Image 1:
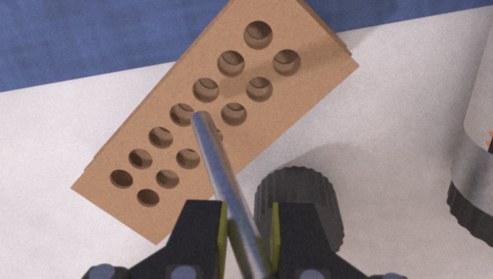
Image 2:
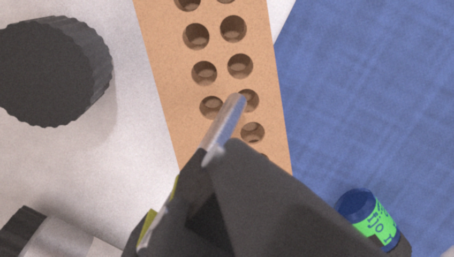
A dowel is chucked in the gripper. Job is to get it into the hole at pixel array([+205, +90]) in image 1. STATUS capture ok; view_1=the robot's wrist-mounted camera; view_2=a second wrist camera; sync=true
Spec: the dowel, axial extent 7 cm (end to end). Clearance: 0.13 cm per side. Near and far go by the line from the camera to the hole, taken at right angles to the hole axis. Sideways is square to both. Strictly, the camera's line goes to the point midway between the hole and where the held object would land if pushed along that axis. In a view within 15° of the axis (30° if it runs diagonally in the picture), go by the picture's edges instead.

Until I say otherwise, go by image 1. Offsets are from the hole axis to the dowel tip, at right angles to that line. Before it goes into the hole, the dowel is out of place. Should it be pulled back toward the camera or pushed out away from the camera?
Pulled back
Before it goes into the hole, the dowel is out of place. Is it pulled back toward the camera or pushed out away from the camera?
Pushed out
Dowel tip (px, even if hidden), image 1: (200, 118)
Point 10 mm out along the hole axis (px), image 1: (201, 101)
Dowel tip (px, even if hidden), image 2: (237, 101)
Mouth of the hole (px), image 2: (246, 101)
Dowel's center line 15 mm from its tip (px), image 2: (225, 122)
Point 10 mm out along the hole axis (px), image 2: (248, 108)
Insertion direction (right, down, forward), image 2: [-0.03, -0.37, 0.93]
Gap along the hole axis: 12.3 mm
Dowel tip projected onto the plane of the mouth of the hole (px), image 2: (235, 92)
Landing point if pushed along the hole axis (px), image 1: (205, 104)
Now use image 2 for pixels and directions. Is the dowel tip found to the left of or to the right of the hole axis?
Left
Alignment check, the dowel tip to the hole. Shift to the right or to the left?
Right
